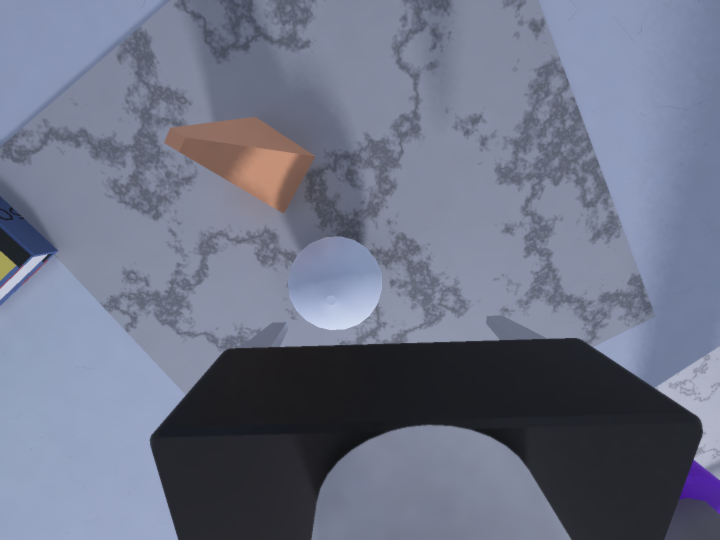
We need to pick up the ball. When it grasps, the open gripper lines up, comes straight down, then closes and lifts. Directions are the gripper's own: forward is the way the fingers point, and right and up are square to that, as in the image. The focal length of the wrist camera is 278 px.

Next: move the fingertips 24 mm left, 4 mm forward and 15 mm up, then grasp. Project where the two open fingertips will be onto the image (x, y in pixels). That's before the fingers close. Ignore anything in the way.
[237, 293] and [435, 287]

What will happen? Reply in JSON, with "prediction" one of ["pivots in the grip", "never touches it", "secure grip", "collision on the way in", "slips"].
{"prediction": "slips"}

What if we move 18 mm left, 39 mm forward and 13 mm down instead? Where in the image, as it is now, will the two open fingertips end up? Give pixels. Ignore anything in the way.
[277, 316] and [428, 312]

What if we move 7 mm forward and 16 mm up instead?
[287, 289] and [482, 283]

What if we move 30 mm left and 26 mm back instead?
[193, 359] and [437, 351]

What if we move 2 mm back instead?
[286, 327] and [488, 321]
